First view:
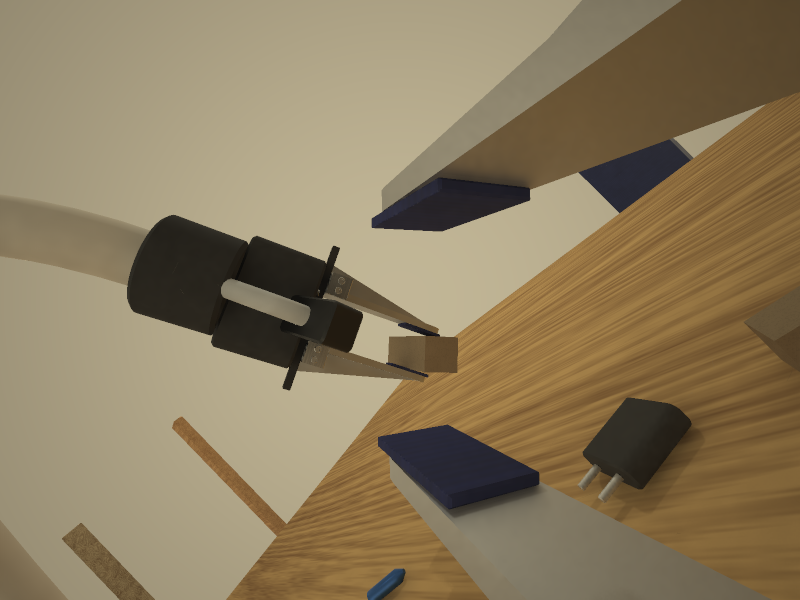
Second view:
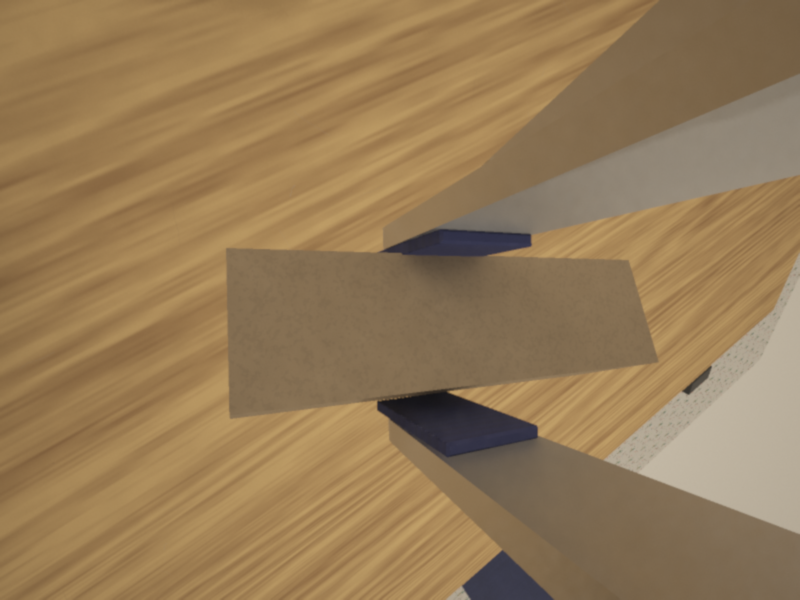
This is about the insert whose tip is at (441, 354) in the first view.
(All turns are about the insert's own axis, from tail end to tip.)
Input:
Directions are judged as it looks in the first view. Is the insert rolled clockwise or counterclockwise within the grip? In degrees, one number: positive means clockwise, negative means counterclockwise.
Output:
-16

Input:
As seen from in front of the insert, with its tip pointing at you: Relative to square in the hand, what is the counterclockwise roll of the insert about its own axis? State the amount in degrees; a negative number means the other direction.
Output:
16
